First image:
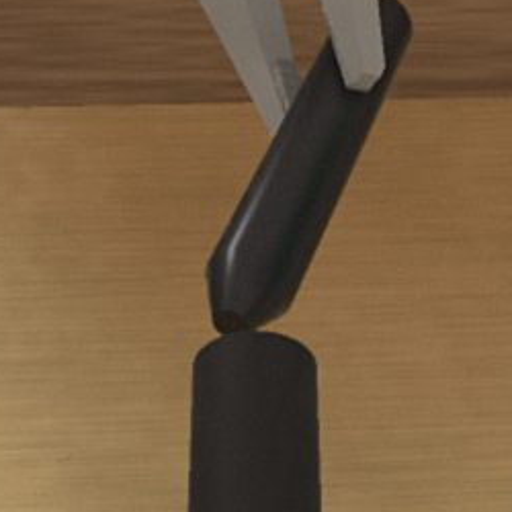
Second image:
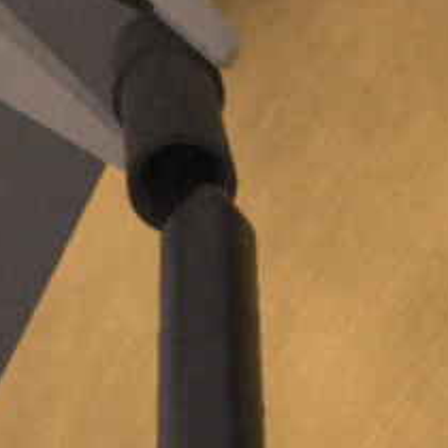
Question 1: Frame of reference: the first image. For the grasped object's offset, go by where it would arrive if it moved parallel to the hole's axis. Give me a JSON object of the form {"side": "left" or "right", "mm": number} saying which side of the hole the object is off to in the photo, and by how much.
{"side": "left", "mm": 3}
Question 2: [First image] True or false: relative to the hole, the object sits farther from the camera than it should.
True
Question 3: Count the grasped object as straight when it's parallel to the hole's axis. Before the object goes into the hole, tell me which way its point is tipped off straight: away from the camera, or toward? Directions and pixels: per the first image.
Toward
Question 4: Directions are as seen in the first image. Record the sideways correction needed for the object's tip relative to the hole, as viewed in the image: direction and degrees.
Right, 19°
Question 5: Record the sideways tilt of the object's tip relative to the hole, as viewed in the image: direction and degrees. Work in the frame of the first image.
Left, 19°
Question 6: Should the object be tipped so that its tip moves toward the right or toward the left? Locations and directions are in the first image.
Its tip should move toward the right.
